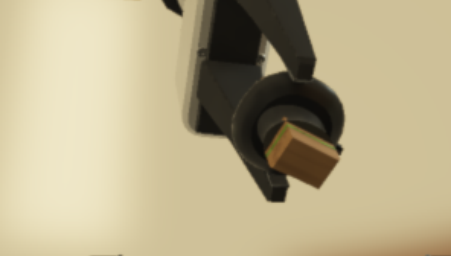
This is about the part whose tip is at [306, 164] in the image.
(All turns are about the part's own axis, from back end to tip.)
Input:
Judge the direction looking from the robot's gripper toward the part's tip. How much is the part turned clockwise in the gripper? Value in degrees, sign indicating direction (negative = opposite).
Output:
-22
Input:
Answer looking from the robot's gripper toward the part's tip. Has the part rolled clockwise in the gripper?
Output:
No
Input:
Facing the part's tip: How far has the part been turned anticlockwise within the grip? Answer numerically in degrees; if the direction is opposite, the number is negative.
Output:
-22
